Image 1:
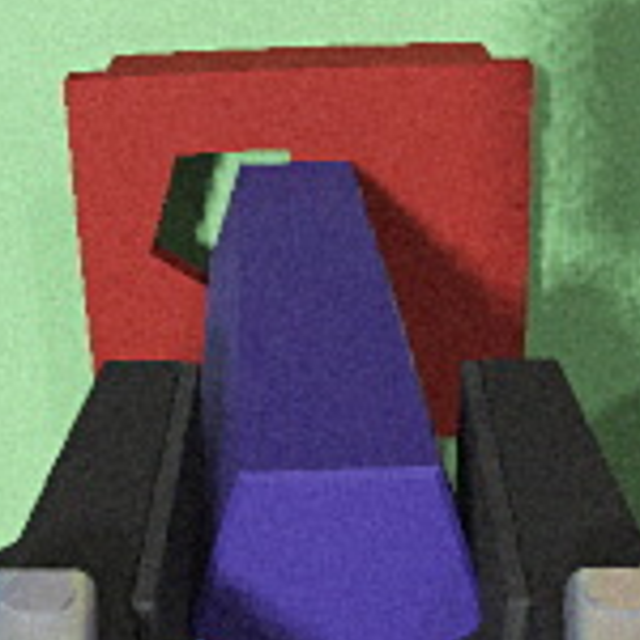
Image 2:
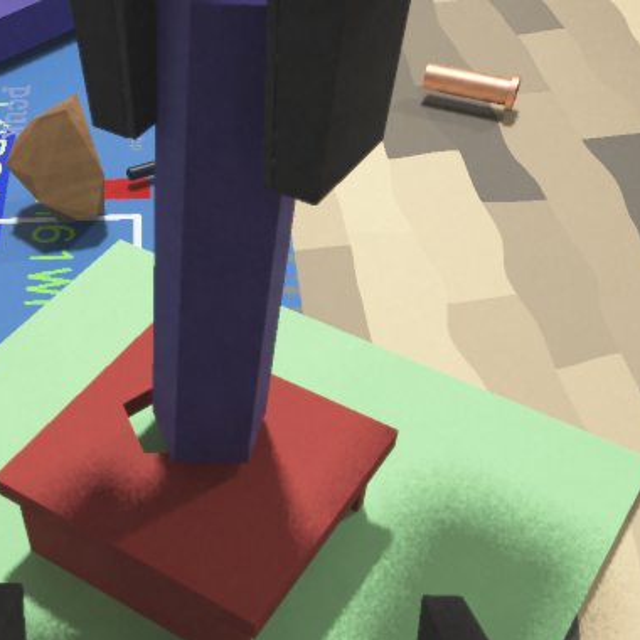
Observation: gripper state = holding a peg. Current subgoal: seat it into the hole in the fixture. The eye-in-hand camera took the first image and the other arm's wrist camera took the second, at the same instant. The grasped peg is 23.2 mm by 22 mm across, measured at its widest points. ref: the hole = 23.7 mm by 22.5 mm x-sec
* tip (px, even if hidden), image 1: (295, 231)
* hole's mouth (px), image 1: (235, 223)
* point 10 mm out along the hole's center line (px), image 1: (232, 249)
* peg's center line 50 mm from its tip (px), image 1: (314, 382)
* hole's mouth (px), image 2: (179, 415)
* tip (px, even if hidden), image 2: (209, 428)
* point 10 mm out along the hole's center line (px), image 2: (178, 380)
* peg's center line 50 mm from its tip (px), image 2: (225, 216)
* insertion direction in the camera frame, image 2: [0.03, 0.62, 0.79]
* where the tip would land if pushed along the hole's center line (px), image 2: (209, 433)
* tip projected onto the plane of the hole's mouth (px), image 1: (295, 227)
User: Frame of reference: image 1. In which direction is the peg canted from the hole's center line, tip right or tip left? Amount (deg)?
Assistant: left, 2°
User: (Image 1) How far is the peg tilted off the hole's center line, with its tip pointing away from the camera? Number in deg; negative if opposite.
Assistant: +2
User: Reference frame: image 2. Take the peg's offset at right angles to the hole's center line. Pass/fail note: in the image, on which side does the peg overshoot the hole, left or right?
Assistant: Right
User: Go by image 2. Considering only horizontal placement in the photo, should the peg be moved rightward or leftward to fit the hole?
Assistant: It should be moved leftward.
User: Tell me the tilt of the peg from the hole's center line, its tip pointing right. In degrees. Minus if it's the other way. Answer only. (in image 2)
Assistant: -3
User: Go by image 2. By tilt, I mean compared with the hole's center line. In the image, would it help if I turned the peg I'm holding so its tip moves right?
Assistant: Yes
